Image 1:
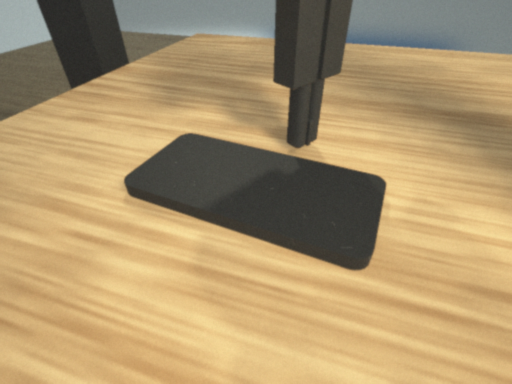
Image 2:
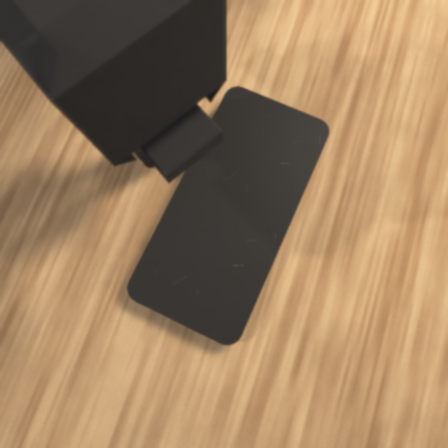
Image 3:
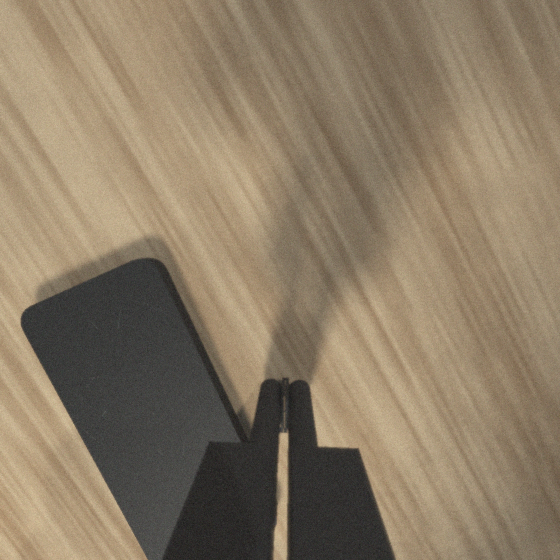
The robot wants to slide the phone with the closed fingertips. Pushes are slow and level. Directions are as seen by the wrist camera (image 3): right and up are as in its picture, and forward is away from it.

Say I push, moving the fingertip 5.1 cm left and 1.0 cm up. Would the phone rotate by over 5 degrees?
Yes.

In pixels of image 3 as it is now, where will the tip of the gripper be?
[176, 369]

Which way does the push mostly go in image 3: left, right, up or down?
left

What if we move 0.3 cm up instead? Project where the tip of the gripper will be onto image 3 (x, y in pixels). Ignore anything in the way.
[285, 385]

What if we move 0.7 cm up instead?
[285, 377]
